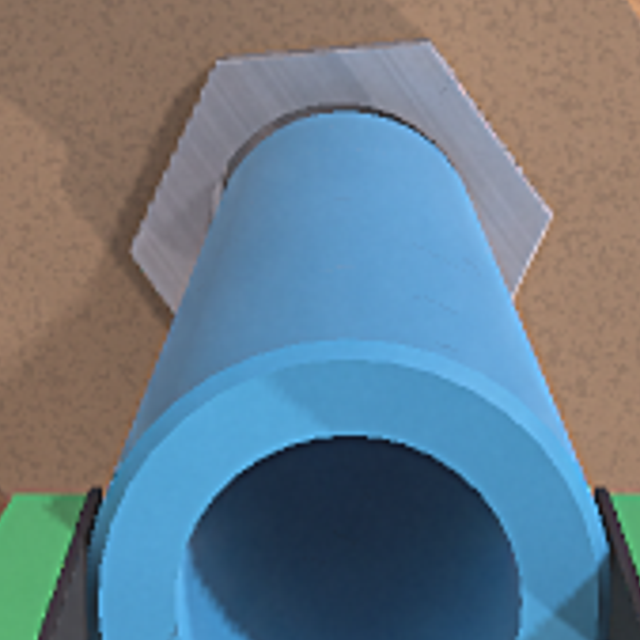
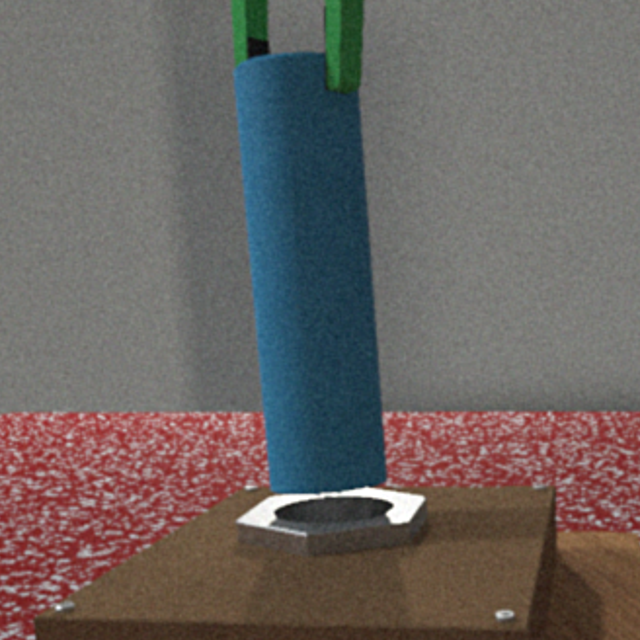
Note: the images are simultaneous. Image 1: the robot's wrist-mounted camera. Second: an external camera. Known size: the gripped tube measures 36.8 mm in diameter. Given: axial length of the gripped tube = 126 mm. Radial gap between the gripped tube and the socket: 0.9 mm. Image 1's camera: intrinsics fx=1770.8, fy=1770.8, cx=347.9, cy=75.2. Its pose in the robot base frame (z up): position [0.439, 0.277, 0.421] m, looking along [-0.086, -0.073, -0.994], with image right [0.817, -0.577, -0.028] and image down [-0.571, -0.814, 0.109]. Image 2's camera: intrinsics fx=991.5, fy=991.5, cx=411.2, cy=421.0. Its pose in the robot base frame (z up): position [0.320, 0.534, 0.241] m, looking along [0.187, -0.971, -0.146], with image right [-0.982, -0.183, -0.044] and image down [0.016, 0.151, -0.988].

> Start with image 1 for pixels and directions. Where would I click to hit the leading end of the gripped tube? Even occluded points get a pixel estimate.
(345, 242)
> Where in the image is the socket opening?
(339, 235)
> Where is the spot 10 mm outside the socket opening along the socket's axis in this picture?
(337, 249)
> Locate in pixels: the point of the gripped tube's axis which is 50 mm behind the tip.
(346, 330)
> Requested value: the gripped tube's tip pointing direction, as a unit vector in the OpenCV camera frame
[0.00, -0.10, 0.99]
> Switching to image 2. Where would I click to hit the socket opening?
(334, 508)
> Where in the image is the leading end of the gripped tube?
(329, 483)
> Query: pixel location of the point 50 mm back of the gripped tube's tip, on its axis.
(316, 323)
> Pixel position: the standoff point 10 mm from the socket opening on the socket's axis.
(332, 477)
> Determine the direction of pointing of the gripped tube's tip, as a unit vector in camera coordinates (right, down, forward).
[0.07, 0.99, 0.13]
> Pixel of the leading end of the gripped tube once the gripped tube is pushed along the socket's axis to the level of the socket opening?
(330, 508)
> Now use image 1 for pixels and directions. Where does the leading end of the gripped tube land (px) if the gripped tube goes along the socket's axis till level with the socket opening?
(346, 230)
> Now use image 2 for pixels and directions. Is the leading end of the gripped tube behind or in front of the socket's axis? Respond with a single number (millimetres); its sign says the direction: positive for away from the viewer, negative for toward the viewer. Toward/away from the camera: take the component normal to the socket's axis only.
0
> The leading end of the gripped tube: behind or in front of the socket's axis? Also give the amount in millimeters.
0 mm
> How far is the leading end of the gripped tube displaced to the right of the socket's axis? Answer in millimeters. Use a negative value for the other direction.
-1
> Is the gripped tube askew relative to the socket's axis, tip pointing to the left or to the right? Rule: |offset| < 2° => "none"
none
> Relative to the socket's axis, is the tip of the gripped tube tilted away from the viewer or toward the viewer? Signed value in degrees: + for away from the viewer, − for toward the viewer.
-1
